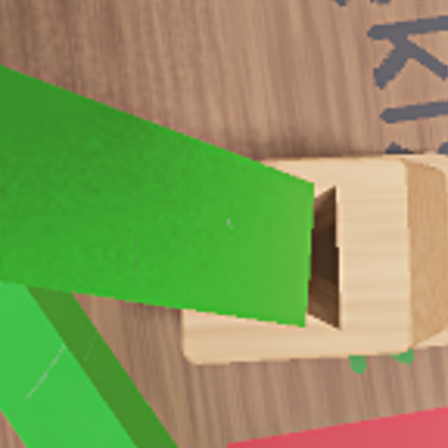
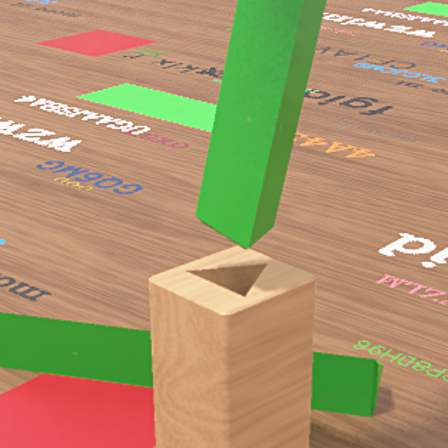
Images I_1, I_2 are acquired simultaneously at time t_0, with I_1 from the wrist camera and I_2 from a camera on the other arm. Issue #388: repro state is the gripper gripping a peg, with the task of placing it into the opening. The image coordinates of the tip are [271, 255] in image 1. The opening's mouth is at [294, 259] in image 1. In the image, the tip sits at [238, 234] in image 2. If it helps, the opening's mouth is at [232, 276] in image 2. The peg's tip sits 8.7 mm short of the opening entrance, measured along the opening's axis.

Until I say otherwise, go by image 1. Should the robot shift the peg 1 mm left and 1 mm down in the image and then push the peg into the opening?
Not yet. That move goes the wrong way. Swing the peg's rear end 10° right and 7° down in the image, pivoting on its tip. Twist it 4° counterclockwise, as seen from its rear end. Shift the peg 1 mm right and 1 mm down in the image. Then guide it straight in.
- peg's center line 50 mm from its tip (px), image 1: [42, 198]
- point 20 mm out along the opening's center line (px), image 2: [232, 177]
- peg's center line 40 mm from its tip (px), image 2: [284, 21]
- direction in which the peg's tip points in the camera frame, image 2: [-0.22, 0.85, 0.47]
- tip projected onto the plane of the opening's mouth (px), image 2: [238, 276]
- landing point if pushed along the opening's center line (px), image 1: [287, 254]

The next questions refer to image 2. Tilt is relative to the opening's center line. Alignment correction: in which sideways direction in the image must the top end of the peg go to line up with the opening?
Left

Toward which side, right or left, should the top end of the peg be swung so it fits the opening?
left
